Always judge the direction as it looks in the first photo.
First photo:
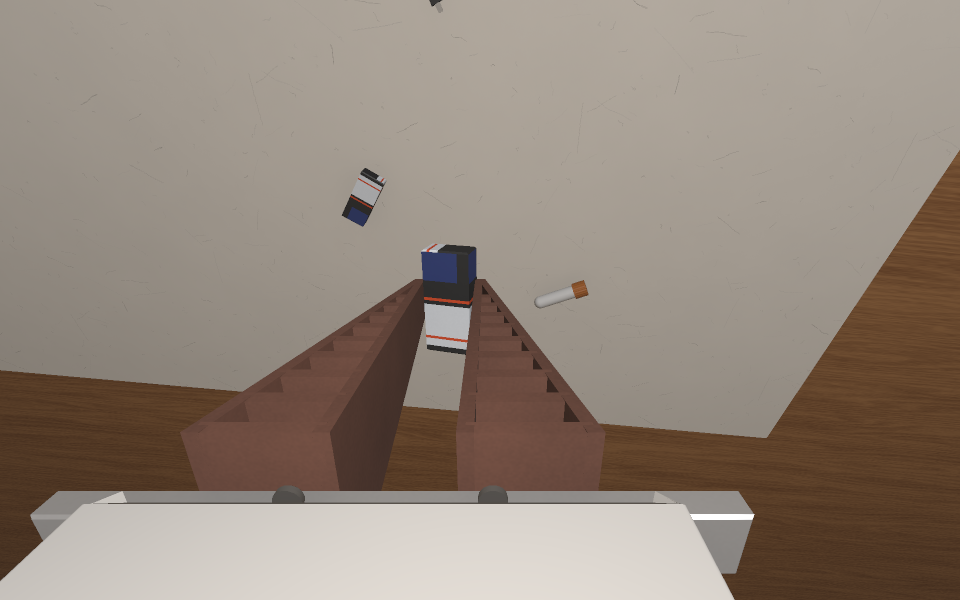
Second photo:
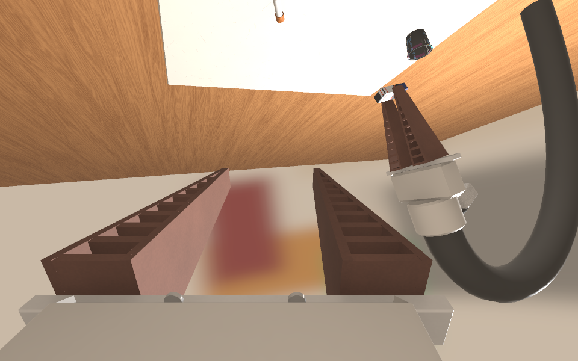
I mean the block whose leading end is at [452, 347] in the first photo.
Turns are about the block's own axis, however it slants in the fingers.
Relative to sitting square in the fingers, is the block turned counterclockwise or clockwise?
clockwise

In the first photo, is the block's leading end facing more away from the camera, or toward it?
away
